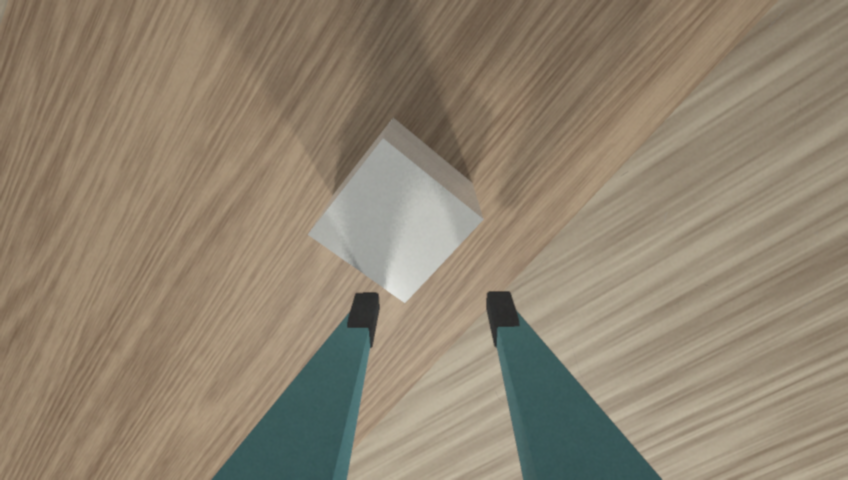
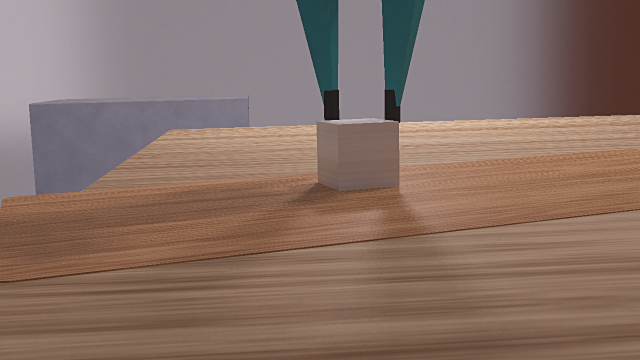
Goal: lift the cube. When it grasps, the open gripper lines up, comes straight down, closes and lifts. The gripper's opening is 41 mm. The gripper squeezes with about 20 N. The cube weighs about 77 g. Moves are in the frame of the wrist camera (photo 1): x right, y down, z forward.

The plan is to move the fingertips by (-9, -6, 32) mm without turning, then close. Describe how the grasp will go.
The fingers miss it, and close on air.
